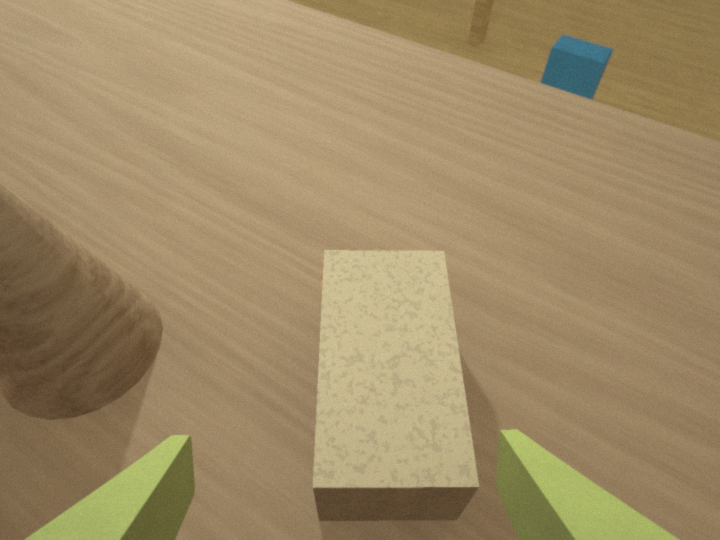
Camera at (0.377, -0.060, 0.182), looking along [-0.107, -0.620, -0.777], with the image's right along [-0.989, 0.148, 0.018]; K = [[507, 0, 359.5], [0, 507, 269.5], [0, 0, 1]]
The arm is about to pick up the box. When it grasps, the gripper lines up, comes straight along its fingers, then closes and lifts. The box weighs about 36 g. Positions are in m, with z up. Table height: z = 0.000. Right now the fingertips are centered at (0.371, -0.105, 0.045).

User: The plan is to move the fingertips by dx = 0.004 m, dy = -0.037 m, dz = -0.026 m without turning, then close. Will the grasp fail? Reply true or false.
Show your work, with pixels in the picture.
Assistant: Open fingertips: (205, 382) and (436, 379)
Their height above the table: 0.019 m
Way in: a finger hits the box at (460, 462).
Answer: true

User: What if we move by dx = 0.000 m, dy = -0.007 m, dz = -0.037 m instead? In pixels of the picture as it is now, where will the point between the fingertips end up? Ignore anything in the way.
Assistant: (344, 476)

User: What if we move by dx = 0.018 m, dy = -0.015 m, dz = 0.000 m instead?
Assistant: (275, 416)

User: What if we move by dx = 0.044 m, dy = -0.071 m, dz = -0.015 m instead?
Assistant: (202, 297)
